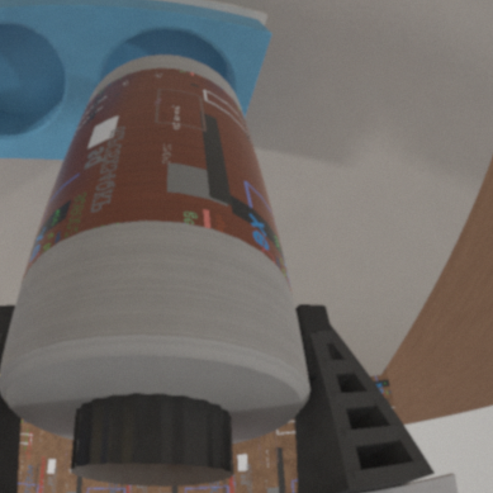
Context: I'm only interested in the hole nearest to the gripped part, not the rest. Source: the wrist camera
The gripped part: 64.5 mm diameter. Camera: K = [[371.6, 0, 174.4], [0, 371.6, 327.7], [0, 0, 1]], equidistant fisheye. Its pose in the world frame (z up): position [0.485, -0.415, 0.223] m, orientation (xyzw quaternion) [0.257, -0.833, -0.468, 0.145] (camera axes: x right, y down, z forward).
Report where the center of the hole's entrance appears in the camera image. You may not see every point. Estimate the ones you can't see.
[165, 91]

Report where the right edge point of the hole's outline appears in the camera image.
[231, 97]

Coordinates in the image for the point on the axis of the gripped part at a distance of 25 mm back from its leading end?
[162, 156]

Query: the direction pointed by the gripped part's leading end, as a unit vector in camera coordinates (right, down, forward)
[0.00, -0.86, 0.51]

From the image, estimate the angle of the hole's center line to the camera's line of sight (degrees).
22

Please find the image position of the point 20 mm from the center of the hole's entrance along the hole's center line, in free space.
[164, 107]

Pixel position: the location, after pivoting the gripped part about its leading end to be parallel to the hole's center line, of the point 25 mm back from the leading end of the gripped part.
[162, 156]

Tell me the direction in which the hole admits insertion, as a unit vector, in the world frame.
[0.00, 0.00, -1.00]

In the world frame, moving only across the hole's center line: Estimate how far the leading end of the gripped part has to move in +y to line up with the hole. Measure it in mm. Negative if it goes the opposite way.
+0.2

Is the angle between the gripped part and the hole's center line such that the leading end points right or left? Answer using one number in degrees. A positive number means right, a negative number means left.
0

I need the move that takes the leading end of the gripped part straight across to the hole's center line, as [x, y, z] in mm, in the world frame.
[0.0, 0.2, 0.0]

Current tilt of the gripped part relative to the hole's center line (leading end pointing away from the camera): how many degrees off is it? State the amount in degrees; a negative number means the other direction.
0

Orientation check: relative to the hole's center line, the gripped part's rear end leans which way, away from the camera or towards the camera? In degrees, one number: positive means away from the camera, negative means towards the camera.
0
